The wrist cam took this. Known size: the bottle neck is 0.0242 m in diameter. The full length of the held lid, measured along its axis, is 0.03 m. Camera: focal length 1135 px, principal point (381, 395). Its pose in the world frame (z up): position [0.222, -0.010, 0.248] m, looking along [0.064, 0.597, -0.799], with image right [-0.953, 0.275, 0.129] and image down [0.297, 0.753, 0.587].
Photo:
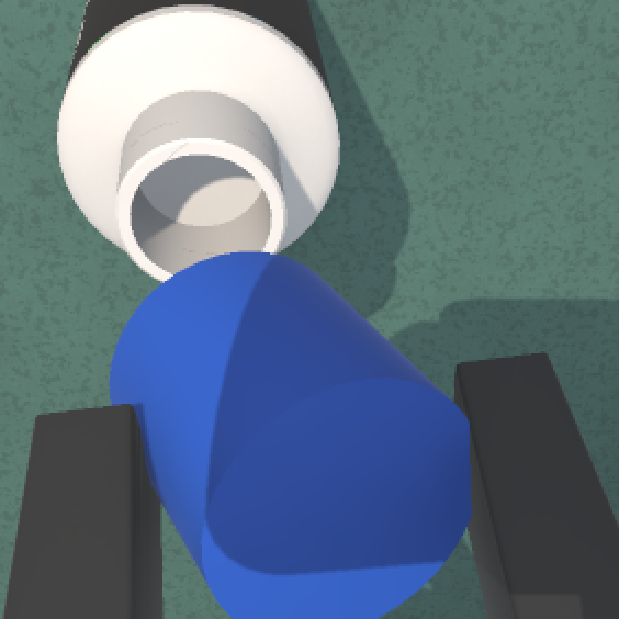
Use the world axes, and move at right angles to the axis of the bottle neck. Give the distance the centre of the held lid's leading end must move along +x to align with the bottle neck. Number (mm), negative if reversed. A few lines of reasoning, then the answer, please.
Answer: Move right ≈ -3.5 mm, along [-0.94, 0.34, 0.00]
Move farther from the camera ≈ 3.9 mm, along [0.34, 0.94, 0.00]
x: -3.5 × -0.94 + 3.9 × 0.34 = 4.6 mm
So: 4.6

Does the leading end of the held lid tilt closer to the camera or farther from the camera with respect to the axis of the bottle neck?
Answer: farther

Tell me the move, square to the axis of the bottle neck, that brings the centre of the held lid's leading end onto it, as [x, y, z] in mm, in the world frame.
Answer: [4.6, 2.5, 0.0]

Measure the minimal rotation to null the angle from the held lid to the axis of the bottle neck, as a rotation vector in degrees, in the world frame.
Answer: [1, 20, 0]

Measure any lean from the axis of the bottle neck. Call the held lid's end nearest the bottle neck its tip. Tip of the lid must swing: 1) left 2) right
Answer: 2

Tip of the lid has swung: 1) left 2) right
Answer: 1

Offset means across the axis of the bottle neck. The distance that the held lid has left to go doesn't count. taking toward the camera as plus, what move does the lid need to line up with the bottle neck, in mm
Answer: -3.9 mm
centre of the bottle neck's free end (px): (201, 219)
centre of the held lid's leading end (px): (233, 368)
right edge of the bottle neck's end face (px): (283, 219)
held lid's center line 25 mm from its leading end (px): (327, 488)
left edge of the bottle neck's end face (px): (118, 219)
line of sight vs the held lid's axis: 34°
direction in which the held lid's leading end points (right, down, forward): [-0.45, -0.46, 0.76]
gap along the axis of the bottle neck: 43.0 mm
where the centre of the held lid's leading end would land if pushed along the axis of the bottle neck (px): (225, 194)
